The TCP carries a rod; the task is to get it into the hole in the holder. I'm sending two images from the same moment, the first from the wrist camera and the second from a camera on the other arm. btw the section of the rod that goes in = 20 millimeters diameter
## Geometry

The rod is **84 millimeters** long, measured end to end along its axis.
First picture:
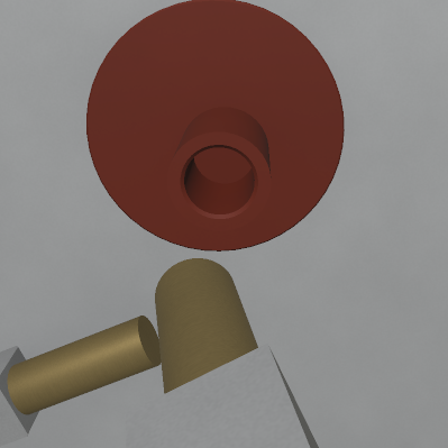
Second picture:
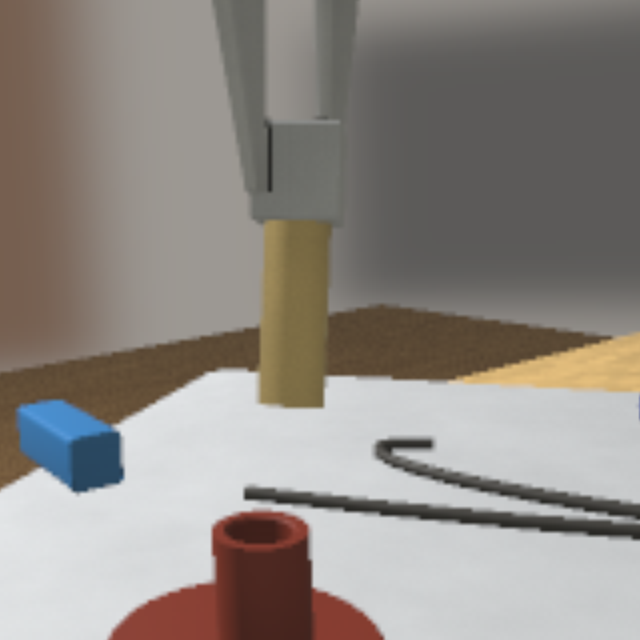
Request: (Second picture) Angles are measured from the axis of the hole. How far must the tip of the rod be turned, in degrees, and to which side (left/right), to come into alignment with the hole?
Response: 5 degrees, right
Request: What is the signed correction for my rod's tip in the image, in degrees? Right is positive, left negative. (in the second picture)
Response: 5°
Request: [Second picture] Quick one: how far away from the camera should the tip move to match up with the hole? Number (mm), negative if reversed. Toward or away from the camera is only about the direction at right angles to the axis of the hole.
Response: +12
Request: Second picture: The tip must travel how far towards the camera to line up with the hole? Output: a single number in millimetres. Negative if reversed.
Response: -12
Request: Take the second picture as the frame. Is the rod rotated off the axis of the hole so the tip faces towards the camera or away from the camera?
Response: towards
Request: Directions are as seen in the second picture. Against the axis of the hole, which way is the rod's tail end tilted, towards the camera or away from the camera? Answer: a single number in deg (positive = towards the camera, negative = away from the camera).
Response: -10
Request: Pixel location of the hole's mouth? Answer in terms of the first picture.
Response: (219, 182)
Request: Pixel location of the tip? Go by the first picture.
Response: (195, 295)
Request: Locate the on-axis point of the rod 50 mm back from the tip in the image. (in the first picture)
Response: (224, 417)
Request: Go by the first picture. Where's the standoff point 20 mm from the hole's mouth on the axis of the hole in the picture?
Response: (215, 204)
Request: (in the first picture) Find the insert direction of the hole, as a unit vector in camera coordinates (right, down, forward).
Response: [-0.01, -0.29, 0.96]
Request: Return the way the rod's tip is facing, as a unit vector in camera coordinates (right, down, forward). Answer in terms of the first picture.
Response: [-0.19, -0.27, 0.94]
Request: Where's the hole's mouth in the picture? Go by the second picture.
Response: (260, 529)
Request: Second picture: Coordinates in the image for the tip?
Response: (290, 404)
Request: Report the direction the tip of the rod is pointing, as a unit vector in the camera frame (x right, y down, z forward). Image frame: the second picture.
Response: [-0.04, 1.00, -0.02]
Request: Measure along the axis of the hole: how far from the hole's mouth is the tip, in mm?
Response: 44 mm
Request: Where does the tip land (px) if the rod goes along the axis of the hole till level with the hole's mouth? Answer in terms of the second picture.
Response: (296, 543)
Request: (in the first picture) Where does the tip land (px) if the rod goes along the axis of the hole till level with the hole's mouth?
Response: (207, 230)
